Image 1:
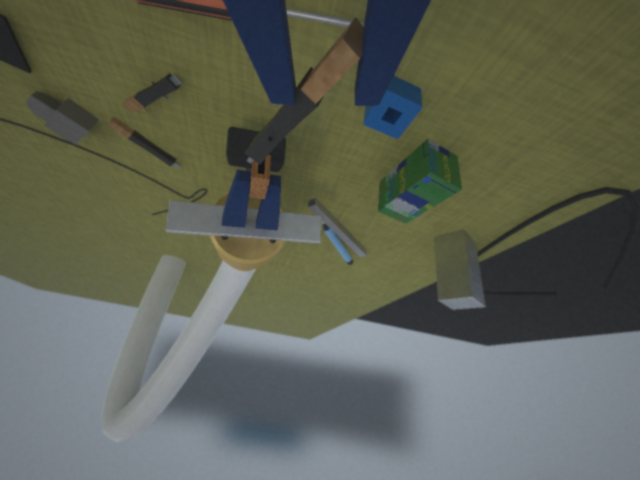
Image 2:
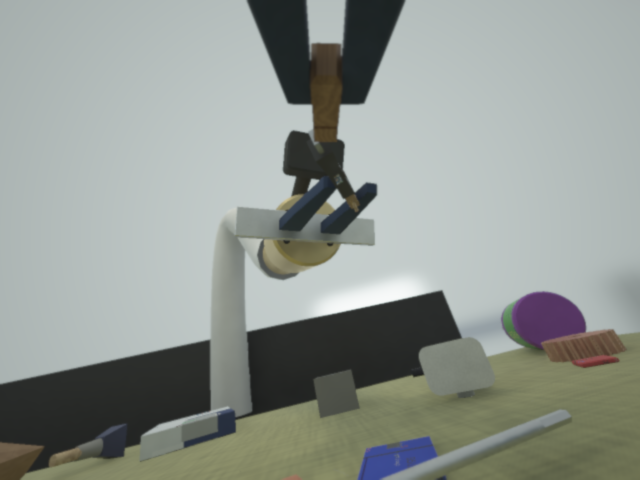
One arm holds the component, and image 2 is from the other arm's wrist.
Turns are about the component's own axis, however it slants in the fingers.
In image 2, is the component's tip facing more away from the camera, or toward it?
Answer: toward

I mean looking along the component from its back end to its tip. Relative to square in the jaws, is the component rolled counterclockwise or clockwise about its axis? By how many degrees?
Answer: clockwise, 24 degrees

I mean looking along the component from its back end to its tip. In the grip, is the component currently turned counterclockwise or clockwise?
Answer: clockwise
